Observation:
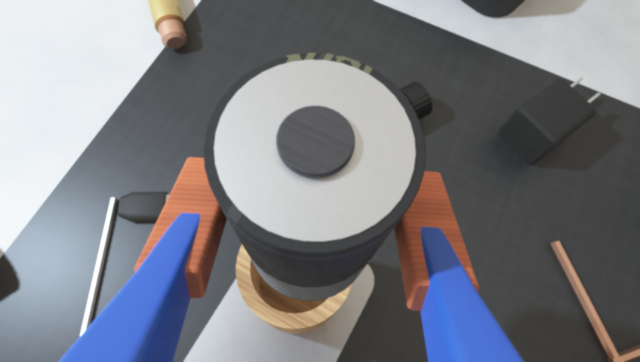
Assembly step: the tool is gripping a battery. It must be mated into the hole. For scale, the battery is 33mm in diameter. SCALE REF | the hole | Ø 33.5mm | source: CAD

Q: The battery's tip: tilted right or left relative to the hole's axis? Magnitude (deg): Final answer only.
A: 0°
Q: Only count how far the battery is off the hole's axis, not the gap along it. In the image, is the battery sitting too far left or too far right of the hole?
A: Right
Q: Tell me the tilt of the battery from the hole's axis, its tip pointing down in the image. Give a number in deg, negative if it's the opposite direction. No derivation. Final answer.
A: 0
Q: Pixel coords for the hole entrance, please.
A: [295, 266]
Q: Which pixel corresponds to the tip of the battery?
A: [310, 240]
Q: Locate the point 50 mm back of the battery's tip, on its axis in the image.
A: [313, 171]
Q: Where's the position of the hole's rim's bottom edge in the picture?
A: [294, 313]
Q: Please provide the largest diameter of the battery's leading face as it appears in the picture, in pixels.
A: 118 px
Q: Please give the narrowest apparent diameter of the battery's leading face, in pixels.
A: 115 px
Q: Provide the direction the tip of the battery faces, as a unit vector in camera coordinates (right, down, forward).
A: [-0.04, 0.36, 0.93]
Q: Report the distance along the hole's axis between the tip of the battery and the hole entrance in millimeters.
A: Unclear from nearly end-on: about 31 to 48 mm. A side view would settle it.
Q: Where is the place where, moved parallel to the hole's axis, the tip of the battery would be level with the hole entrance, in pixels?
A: [308, 267]
